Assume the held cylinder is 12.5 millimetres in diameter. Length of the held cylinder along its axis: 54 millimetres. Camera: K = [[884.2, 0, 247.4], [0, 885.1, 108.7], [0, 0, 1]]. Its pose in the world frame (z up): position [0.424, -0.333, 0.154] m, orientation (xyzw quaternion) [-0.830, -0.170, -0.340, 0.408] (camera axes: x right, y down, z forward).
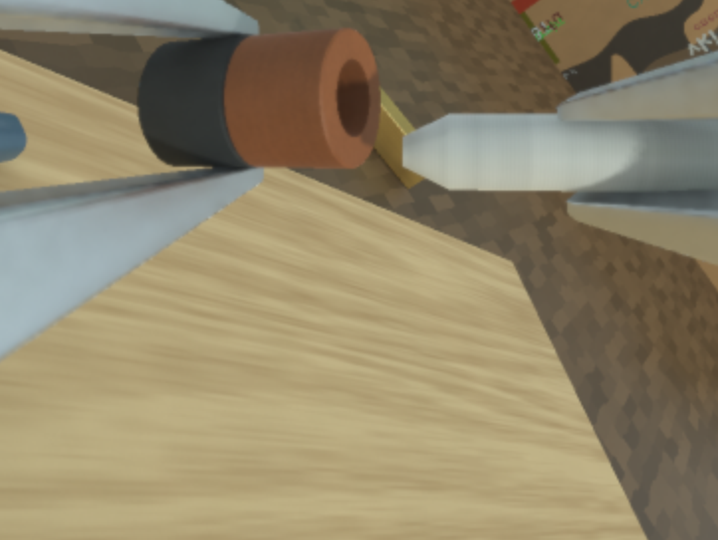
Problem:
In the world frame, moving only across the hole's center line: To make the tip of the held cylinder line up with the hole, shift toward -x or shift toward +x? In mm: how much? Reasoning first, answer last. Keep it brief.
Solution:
Move toward the bottom of the picture ≈ -9.2 mm, along [0.56, -0.62, -0.54]
Move away from the viewer ≈ -1.4 mm, along [0.74, 0.67, -0.01]
x: -9.2 × 0.56 + -1.4 × 0.74 = -6.2 mm
So: 6.2 mm -x

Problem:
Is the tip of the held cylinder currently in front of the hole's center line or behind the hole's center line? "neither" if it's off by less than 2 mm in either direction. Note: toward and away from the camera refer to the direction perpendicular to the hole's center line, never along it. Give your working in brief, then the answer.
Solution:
Tip at [403, 151], hole at [353, 98]
Gap along the axis ≈ 8.2 mm
Pushed straight in, it lands at [358, 151]
Its miss has a component of 3.5 px away from the viewer
Scale that way ≈ 2.46 px/mm
Offset = 3.5 / 2.46 = 1.4 mm
So: neither

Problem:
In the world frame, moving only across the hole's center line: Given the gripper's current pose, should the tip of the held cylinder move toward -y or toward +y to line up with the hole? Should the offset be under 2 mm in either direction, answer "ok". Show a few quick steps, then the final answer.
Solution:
Move toward the bottom of the picture ≈ -9.2 mm, along [0.56, -0.62, -0.54]
Move away from the viewer ≈ -1.4 mm, along [0.74, 0.67, -0.01]
y: -9.2 × -0.62 + -1.4 × 0.67 = 4.8 mm
So: +y

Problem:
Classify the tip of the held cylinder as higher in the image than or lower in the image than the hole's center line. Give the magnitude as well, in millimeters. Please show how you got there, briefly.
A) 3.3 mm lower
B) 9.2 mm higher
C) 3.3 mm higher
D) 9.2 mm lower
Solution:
Tip at [403, 151], hole at [353, 98]
Gap along the axis ≈ 8.2 mm
Pushed straight in, it lands at [358, 151]
Its miss has a component of 53.8 px toward the bottom of the picture
Scale that way ≈ 5.85 px/mm
Offset = 53.8 / 5.85 = 9.2 mm
So: D

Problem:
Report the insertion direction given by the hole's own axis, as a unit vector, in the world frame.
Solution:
[-0.37, 0.40, -0.84]

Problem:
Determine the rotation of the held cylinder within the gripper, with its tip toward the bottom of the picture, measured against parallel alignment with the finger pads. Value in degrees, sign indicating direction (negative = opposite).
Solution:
-7

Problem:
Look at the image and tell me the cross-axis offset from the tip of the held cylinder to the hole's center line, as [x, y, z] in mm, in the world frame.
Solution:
[-6.2, 4.8, 5.0]

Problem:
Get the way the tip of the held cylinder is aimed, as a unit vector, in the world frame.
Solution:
[-0.61, 0.15, -0.78]

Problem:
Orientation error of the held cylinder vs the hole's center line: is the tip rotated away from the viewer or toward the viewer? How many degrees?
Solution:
20 degrees toward

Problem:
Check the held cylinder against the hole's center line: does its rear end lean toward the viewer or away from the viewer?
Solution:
away
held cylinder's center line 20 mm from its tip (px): [528, 152]
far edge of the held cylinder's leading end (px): [403, 151]
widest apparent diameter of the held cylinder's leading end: 30 px
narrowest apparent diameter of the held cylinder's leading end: 1 px
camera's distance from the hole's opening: 15.2 cm
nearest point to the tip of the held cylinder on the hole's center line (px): [398, 96]
